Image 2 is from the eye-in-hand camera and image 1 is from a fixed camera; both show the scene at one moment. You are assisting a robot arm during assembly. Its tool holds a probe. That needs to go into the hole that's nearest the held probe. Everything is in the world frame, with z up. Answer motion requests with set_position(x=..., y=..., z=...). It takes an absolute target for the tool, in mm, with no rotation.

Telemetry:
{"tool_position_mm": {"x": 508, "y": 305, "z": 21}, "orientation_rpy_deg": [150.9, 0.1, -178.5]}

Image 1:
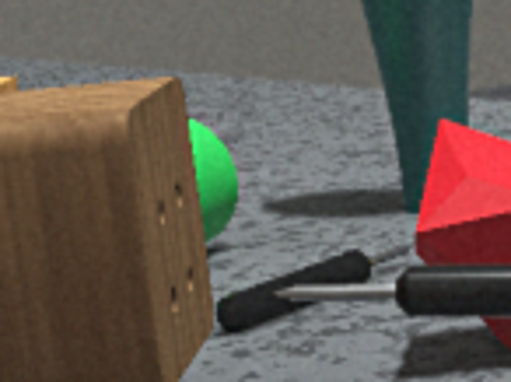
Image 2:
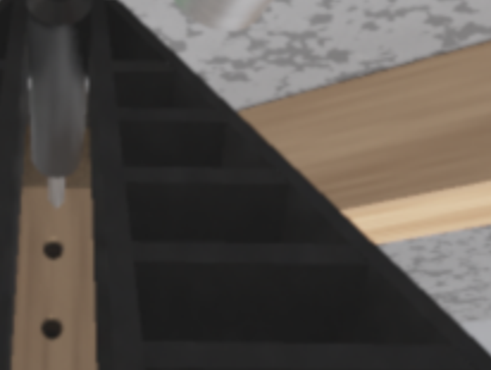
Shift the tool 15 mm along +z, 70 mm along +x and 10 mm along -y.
set_position(x=578, y=295, z=36)
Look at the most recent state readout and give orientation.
[150.9, 0.1, -178.5]
